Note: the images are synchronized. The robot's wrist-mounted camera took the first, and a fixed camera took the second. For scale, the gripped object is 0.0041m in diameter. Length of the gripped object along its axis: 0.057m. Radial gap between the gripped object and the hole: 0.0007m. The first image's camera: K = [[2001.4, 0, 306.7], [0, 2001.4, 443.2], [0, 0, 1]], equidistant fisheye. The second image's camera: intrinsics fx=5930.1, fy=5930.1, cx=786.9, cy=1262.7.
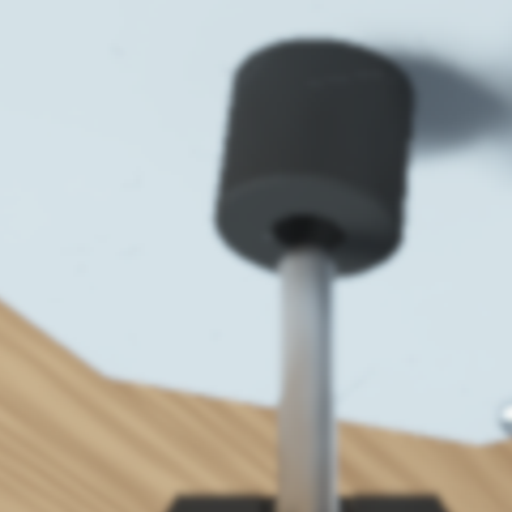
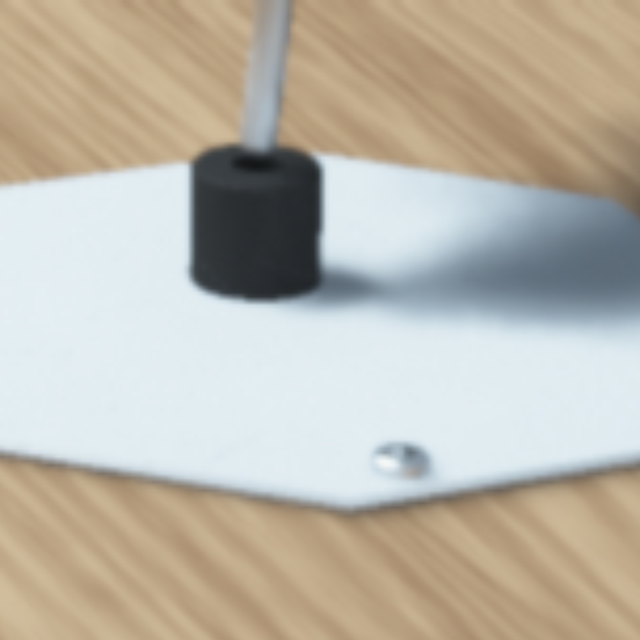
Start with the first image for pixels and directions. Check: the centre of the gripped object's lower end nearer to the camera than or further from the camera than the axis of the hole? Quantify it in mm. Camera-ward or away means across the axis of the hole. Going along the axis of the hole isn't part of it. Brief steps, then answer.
The first image: leading end at [307, 250], hole at [308, 233]
The second image: leading end at [256, 156], hole at [257, 164]
Let g be the gap along the axis, d the offset away from the first image's camera, and s the offset to the right in the first image
s ≈ 0.1 mm
In the first image it looks 1.2 mm out along the axis: 0.85 g + 0.53 d = 1.2
In the second image it looks 0.8 mm out along the axis: 0.94 g - 0.33 d - 0.06 s = 0.8
Solving: g = 1.1 mm, d = 0.6 mm
So: Further, 0.6 mm
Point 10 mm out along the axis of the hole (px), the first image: [295, 350]
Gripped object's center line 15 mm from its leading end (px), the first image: [307, 428]
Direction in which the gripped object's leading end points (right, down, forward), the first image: [0.00, -0.89, 0.45]
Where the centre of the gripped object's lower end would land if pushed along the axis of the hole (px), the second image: [256, 166]
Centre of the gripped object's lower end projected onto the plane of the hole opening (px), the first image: [308, 238]
